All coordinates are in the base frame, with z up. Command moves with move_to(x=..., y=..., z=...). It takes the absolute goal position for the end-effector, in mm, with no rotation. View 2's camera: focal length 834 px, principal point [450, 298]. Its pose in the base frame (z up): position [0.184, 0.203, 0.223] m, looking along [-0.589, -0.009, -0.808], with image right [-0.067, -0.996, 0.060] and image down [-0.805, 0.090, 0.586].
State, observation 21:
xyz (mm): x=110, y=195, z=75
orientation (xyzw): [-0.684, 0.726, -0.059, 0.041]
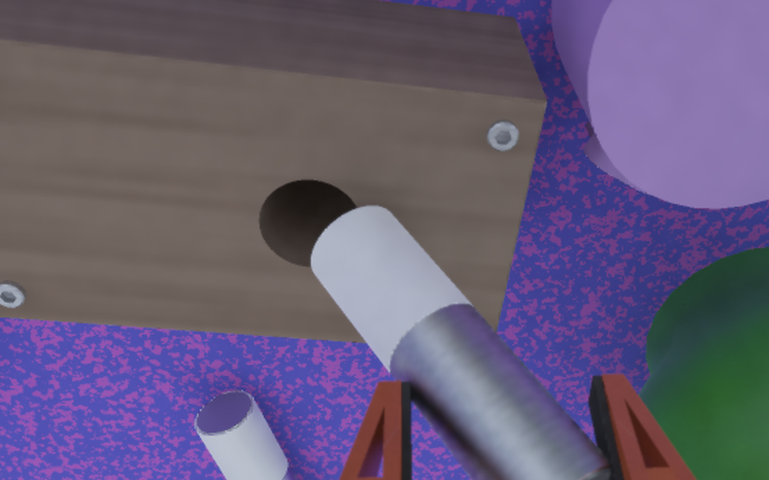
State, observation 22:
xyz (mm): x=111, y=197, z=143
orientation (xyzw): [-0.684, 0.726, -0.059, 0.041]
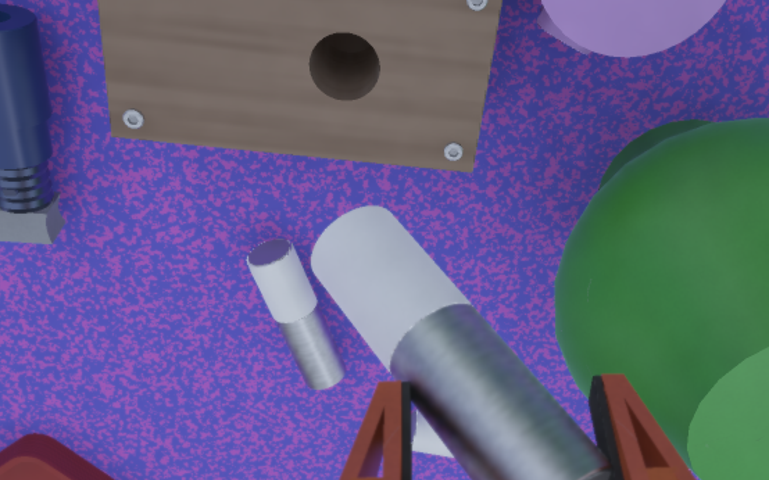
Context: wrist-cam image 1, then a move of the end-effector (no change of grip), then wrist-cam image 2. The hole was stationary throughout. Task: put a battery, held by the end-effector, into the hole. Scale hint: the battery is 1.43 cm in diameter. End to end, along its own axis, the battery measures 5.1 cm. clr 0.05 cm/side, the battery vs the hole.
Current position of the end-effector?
x=111, y=197, z=143
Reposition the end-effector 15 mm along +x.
move_to(x=126, y=197, z=143)
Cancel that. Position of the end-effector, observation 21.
x=110, y=195, z=75
